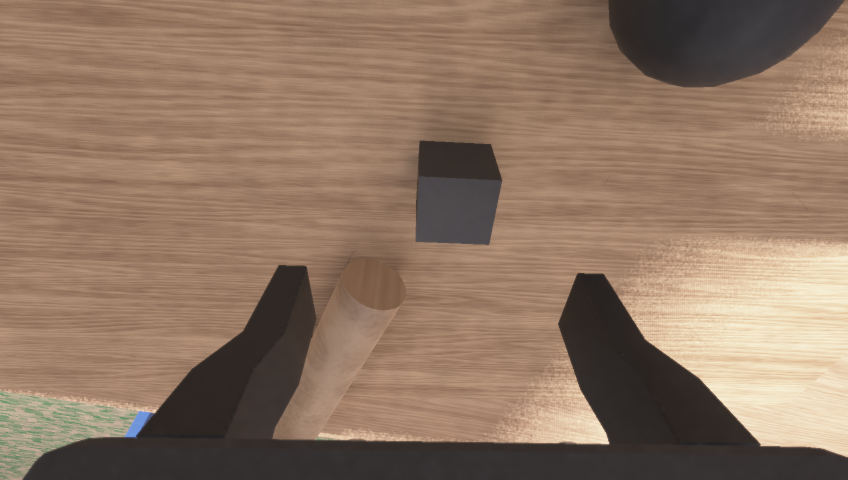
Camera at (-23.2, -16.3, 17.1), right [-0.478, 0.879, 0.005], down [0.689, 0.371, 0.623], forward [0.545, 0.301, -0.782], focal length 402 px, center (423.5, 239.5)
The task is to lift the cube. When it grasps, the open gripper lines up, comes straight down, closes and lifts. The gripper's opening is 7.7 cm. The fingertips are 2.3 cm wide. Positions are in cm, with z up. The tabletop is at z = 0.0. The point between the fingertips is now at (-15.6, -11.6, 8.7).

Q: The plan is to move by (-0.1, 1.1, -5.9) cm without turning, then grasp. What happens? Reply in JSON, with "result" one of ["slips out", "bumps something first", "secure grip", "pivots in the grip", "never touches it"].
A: {"result": "secure grip"}
